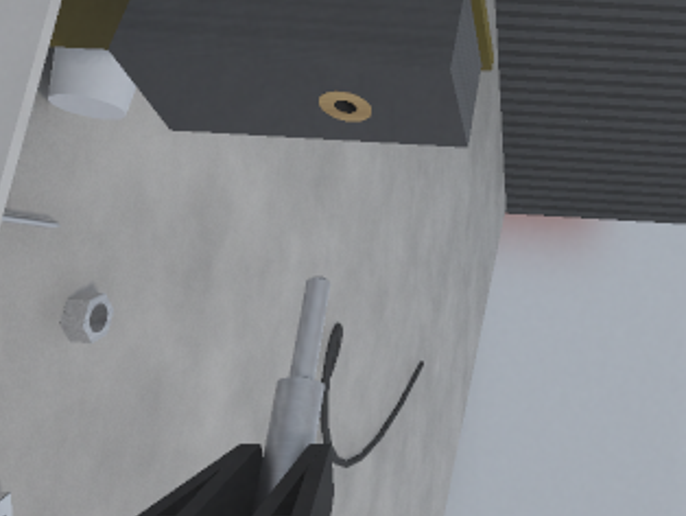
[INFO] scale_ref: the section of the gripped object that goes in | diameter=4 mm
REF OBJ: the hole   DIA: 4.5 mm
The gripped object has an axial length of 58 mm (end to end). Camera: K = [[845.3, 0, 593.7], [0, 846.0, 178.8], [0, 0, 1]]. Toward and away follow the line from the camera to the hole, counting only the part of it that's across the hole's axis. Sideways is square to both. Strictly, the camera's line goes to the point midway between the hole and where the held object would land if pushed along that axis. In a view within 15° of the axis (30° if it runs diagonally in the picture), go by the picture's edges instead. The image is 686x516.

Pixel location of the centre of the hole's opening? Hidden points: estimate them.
(345, 106)

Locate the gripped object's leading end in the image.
(319, 279)

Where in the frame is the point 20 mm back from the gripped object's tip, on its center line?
(298, 396)

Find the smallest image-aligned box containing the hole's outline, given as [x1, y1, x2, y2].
[333, 100, 356, 113]

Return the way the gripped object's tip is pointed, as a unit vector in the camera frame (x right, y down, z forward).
[0.00, -0.87, 0.50]

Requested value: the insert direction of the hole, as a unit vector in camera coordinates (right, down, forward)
[0.06, -0.86, 0.50]

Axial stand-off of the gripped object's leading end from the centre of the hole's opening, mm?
37.9 mm

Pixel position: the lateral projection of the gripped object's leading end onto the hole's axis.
(299, 285)

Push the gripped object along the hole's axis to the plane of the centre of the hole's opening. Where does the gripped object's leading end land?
(363, 97)

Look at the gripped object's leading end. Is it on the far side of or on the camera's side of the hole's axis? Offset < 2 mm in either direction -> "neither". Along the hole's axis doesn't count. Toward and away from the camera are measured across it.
Camera's side

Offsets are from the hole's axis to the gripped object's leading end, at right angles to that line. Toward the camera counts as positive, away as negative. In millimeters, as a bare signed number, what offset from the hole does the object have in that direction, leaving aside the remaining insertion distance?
4.8

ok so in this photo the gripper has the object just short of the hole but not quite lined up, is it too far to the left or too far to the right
too far to the right

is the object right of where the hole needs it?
yes

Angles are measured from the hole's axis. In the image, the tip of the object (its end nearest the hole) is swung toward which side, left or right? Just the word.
left
